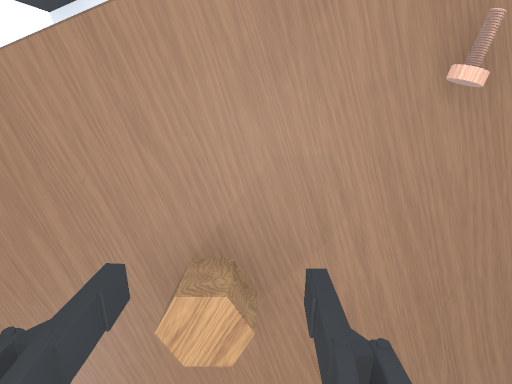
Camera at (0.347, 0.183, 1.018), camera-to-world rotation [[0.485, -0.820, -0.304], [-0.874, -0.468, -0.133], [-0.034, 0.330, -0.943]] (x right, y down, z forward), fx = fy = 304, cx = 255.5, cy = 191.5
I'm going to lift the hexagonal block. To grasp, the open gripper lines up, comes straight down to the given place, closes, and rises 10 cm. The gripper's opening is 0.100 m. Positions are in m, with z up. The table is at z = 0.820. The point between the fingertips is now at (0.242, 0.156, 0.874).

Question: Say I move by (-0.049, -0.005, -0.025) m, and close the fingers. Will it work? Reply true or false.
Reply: true
